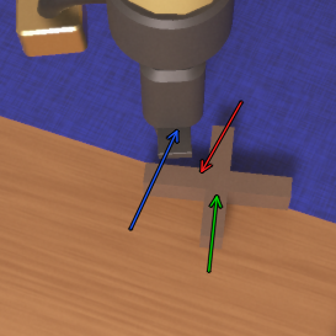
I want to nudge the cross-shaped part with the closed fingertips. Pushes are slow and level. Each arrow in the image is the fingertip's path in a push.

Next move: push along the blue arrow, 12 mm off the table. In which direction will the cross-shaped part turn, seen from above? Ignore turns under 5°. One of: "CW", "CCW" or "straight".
CW
